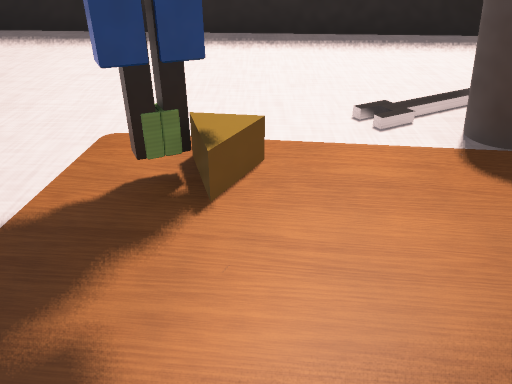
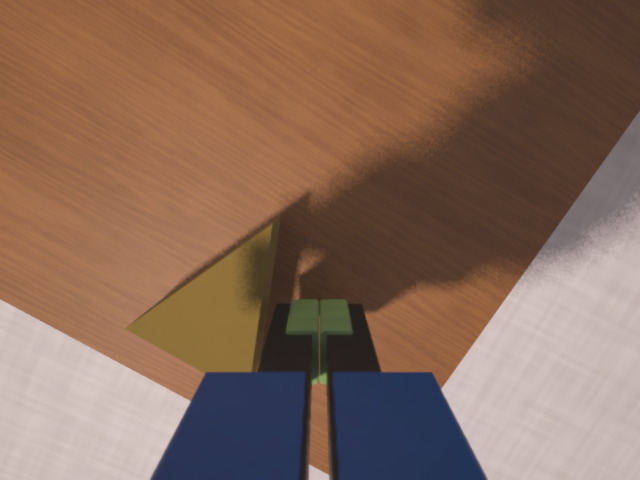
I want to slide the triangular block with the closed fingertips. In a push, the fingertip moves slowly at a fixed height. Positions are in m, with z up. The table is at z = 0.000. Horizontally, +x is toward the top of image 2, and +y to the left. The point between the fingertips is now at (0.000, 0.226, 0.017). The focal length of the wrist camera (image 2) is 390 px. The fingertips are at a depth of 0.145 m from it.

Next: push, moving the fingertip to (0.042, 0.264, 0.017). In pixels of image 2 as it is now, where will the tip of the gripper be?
(211, 209)

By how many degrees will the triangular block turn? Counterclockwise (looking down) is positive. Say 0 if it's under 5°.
44
